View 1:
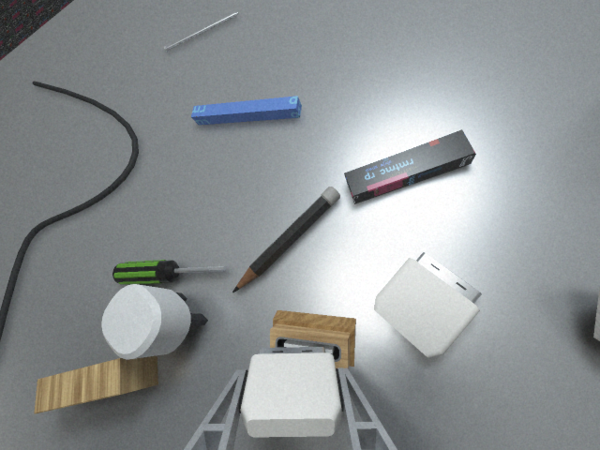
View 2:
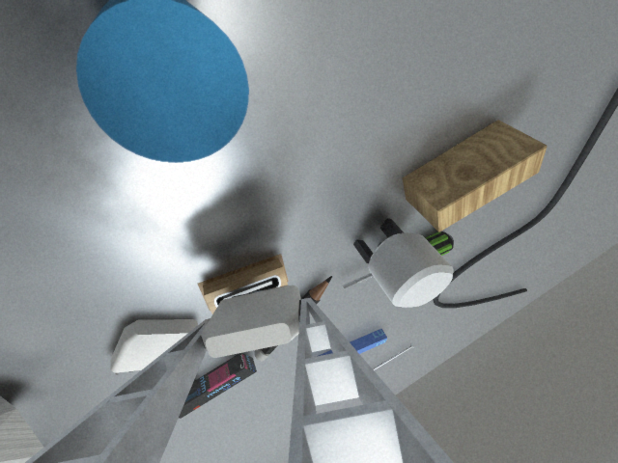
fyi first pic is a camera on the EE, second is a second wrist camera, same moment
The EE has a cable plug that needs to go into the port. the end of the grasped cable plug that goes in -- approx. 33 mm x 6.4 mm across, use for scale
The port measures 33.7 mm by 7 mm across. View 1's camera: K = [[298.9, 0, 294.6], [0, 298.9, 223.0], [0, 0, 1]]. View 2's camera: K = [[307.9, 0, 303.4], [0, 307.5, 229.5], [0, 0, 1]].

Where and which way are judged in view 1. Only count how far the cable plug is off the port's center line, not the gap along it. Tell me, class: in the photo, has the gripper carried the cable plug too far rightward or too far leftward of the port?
It has carried it too far leftward.

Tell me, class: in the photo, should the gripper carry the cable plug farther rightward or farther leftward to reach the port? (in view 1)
It should carry it farther rightward.

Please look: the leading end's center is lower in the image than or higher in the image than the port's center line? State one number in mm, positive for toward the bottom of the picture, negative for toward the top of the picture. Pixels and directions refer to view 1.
-0.3

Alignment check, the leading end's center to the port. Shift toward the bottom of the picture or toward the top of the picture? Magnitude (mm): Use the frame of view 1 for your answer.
Down, 0.3 mm

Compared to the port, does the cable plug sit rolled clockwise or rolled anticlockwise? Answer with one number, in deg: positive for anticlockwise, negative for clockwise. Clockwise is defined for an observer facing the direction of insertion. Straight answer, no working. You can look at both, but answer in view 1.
-1

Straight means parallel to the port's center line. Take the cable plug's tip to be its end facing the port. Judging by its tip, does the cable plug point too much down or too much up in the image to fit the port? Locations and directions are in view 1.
up

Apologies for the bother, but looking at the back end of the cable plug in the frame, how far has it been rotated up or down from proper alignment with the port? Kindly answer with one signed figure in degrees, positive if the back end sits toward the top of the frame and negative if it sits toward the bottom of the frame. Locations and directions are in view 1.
-17°

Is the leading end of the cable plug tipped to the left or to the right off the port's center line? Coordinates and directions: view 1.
Left

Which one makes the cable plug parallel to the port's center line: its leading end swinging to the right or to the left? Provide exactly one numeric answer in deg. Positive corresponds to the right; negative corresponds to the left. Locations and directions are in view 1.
16
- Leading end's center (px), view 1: [292, 352]
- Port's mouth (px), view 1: [307, 348]
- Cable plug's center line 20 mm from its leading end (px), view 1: [291, 383]
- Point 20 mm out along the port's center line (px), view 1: [295, 366]
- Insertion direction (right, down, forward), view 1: [0.31, 0.00, 0.95]
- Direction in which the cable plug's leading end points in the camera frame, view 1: [0.01, -0.30, 0.95]
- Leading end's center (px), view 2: [262, 296]
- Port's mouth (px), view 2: [248, 292]
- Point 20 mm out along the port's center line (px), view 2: [256, 316]
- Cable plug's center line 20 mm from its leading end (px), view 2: [256, 314]
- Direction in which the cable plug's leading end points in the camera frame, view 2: [0.00, -0.21, 0.98]
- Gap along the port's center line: 6.7 mm
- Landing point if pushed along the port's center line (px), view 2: [259, 288]
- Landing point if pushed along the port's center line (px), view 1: [296, 346]

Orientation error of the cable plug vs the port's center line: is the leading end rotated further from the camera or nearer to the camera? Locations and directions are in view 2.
Further

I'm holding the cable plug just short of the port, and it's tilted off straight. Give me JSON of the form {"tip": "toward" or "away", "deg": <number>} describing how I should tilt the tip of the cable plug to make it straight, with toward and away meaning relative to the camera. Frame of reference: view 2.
{"tip": "toward", "deg": 18}
